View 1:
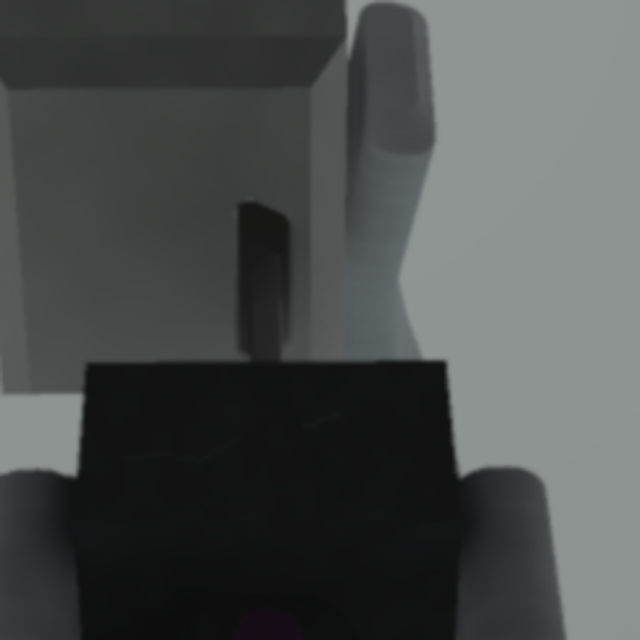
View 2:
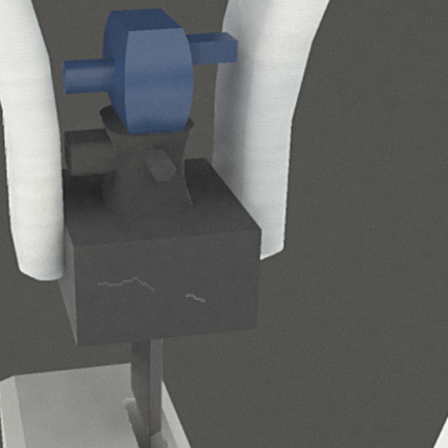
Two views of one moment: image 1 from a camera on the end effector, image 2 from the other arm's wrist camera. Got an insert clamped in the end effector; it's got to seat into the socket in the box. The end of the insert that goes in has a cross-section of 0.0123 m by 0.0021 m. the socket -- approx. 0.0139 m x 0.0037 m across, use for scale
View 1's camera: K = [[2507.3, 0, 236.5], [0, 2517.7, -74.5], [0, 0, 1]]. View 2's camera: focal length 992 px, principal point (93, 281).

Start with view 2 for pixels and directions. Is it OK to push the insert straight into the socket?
Yes. It's lined up and straight, so push it straight in.
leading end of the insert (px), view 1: (265, 310)
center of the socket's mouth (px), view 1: (263, 281)
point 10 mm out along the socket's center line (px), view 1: (263, 382)
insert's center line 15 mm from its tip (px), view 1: (266, 470)
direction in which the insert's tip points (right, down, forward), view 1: [0.00, -0.55, 0.84]
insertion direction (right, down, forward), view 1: [0.01, -0.55, 0.84]
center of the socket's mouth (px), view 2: (145, 425)
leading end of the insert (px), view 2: (146, 411)
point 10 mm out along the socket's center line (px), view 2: (144, 363)
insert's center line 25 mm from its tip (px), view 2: (146, 244)
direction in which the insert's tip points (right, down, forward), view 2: [0.03, 0.90, 0.44]
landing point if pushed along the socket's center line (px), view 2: (146, 426)
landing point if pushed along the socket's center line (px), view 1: (265, 285)
